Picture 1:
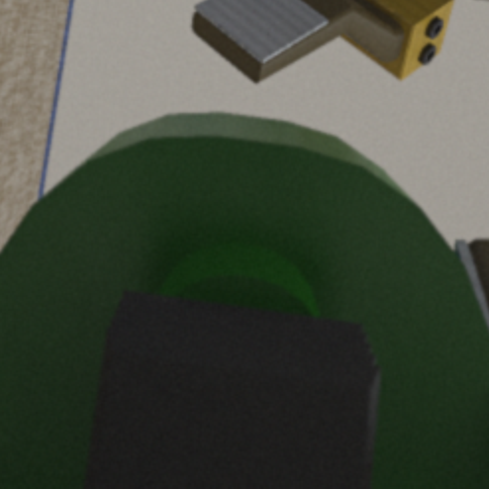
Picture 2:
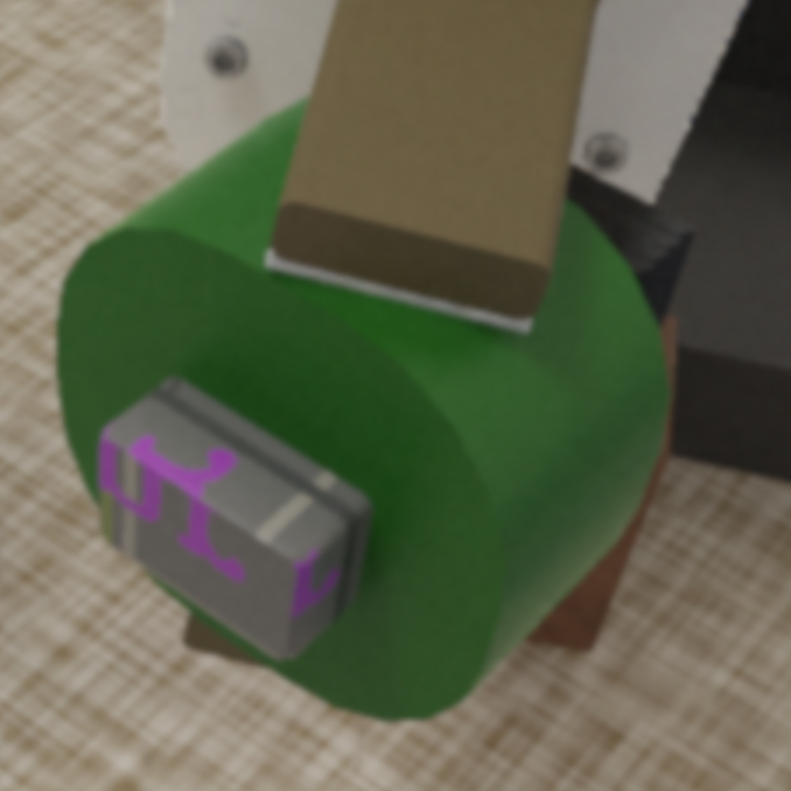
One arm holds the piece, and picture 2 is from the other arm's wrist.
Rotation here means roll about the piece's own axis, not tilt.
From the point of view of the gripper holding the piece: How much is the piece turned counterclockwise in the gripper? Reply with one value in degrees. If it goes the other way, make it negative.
-7

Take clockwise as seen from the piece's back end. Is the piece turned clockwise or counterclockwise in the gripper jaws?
clockwise
